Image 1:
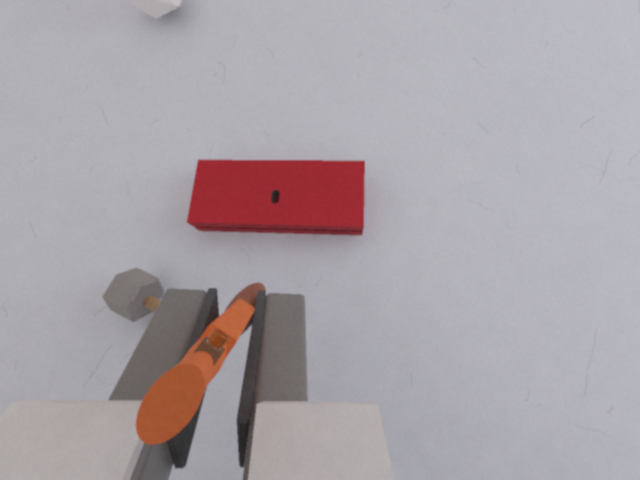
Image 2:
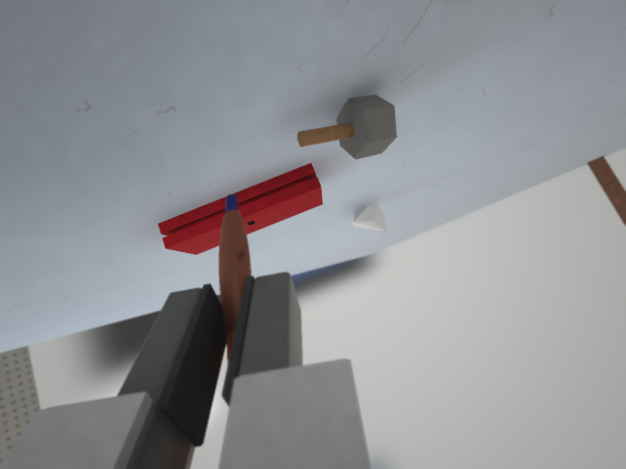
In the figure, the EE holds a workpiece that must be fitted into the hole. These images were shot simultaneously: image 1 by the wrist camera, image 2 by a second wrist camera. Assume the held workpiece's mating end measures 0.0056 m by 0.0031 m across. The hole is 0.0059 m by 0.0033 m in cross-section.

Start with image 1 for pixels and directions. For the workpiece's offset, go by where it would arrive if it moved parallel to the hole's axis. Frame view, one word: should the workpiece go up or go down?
up
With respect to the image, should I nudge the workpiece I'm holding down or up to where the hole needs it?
up
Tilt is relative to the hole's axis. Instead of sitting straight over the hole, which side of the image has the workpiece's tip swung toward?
Left
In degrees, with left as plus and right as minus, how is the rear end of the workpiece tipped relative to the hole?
-10.9°
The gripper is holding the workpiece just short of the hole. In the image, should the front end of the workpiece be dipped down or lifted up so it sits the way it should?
down
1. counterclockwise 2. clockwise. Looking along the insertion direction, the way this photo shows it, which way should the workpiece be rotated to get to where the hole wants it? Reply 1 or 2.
1
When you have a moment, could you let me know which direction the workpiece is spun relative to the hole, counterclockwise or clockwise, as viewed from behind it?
Clockwise
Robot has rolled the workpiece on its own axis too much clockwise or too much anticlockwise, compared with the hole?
clockwise
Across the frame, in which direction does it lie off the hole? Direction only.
left
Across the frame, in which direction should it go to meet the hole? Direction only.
right
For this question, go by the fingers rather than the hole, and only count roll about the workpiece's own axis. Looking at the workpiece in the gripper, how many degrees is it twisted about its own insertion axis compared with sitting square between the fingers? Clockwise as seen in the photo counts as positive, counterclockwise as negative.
31.4°
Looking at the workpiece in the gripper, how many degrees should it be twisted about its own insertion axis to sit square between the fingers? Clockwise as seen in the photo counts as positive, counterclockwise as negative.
-31.4°
